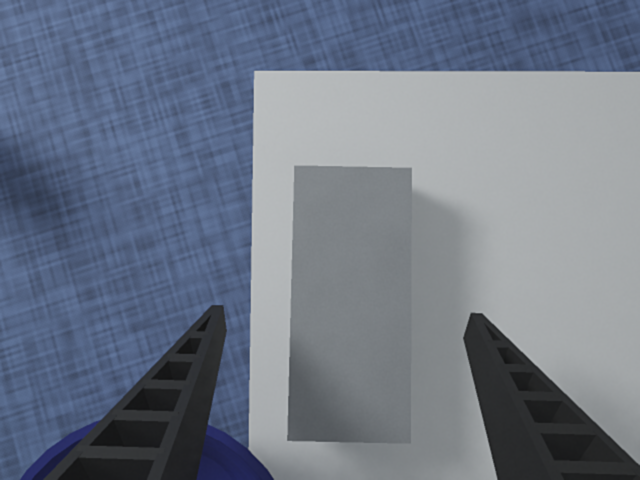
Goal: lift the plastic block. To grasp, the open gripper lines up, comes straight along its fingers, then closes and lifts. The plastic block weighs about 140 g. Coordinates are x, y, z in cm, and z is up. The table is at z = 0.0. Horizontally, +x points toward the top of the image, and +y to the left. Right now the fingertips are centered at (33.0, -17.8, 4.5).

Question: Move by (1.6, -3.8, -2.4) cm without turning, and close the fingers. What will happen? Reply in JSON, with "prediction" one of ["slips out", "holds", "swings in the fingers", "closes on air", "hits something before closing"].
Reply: {"prediction": "hits something before closing"}

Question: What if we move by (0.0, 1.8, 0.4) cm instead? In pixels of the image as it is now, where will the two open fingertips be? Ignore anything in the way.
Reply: (171, 319) and (418, 326)

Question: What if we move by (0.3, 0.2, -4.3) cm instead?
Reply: (241, 303) and (432, 308)
